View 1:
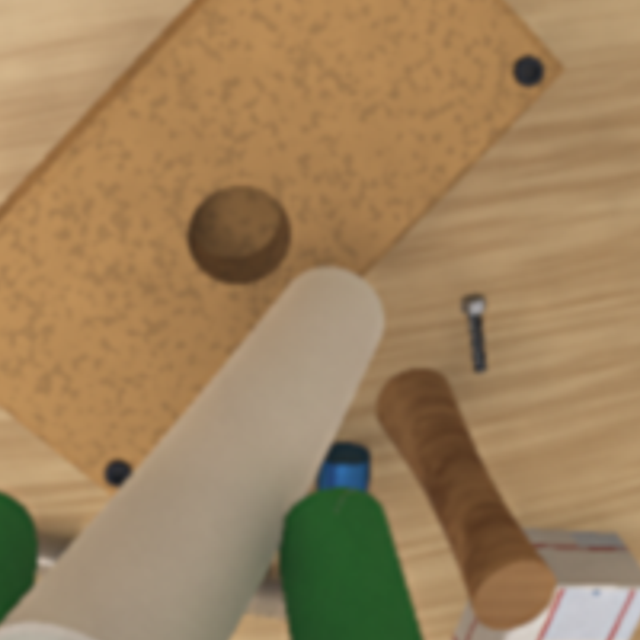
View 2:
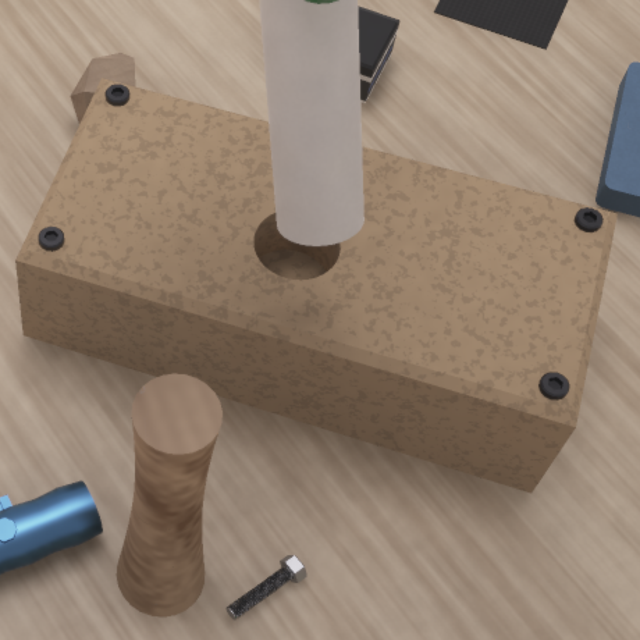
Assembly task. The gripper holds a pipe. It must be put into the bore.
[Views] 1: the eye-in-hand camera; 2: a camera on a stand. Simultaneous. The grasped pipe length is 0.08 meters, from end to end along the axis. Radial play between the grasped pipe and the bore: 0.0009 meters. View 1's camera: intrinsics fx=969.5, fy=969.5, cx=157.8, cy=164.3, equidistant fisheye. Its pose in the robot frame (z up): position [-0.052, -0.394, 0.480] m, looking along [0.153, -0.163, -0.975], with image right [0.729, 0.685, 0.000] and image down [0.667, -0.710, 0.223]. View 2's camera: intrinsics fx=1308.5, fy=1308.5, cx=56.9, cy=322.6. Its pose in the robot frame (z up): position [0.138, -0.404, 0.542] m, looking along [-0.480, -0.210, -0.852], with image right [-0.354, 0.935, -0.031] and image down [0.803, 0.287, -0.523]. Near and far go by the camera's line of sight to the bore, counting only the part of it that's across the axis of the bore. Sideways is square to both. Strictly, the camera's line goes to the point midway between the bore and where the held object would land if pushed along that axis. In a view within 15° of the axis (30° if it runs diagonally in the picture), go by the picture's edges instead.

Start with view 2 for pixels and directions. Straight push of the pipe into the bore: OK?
Not yet. Tilt the pipe's tail end 13° right and 18° closer to the camera, pivoting on its tip. Shift the pipe 3 mm left and 11 mm farther from the camera. Then slide it straight in.
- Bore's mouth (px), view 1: [239, 236]
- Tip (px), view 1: [331, 318]
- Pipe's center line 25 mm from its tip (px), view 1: [284, 393]
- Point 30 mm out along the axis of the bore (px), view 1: [258, 304]
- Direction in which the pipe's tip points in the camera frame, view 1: [0.38, -0.20, 0.90]
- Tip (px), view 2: [320, 221]
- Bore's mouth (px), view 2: [296, 244]
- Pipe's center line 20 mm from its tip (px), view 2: [314, 120]
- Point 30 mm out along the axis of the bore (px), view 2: [318, 144]
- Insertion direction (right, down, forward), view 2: [0.03, 0.52, 0.85]
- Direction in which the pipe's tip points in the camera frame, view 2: [0.17, 0.78, 0.60]
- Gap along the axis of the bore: 24 mm
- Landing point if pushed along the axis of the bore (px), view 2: [302, 295]
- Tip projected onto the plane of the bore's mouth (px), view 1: [306, 263]
